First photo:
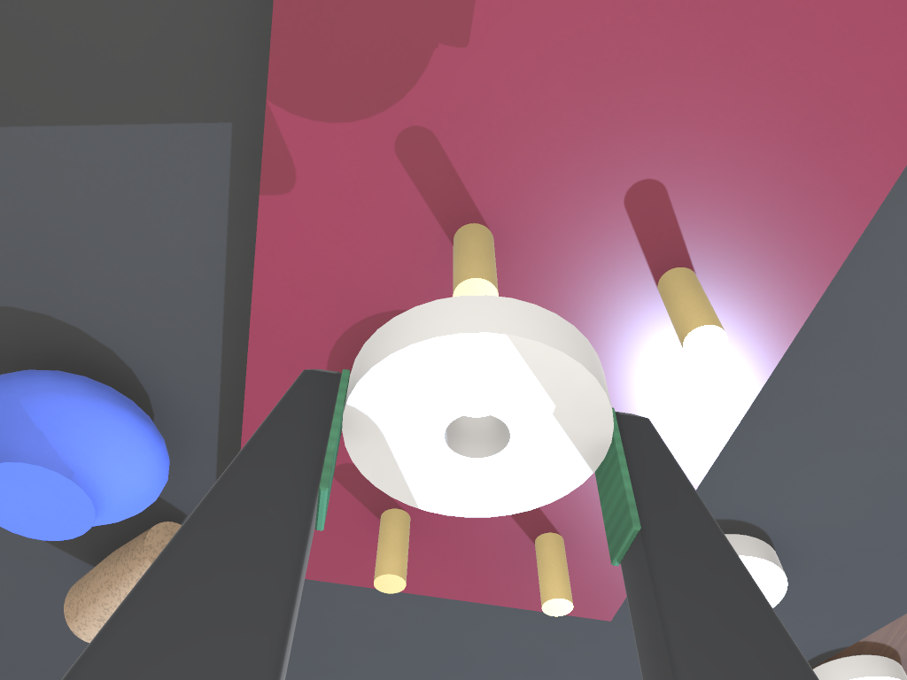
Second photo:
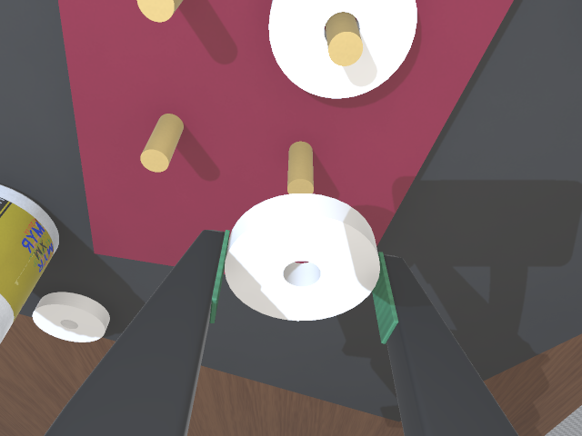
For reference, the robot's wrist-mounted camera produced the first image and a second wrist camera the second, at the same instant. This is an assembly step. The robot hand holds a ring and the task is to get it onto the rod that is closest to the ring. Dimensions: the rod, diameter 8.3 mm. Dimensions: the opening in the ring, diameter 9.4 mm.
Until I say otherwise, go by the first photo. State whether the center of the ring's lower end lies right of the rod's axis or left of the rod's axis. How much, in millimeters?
Left, 0.4 mm
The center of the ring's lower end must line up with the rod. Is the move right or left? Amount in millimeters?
Right, 0.4 mm
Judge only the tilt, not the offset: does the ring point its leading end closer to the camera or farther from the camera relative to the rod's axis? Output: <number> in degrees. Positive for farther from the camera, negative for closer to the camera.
-3
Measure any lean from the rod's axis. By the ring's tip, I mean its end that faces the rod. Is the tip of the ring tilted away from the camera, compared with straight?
No
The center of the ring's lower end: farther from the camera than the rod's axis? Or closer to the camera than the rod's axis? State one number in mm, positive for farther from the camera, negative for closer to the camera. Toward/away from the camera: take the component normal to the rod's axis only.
0.5
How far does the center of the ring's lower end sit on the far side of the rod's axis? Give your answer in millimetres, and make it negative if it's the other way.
0.5
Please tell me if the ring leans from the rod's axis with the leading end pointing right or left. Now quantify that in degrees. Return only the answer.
Right, 1 deg
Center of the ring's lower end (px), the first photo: [476, 396]
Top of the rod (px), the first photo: [475, 297]
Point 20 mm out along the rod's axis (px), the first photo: [478, 366]
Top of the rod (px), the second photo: [300, 189]
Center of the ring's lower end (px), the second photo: [301, 250]
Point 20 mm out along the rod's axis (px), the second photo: [300, 235]
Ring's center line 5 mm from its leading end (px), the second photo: [301, 264]
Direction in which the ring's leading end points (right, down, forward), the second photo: [0.01, -0.63, 0.77]
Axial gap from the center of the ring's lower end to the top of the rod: 26.3 mm
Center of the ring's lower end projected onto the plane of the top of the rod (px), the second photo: [301, 188]
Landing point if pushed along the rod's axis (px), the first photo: [473, 300]
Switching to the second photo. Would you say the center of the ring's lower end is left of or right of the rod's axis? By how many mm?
Right, 0.4 mm
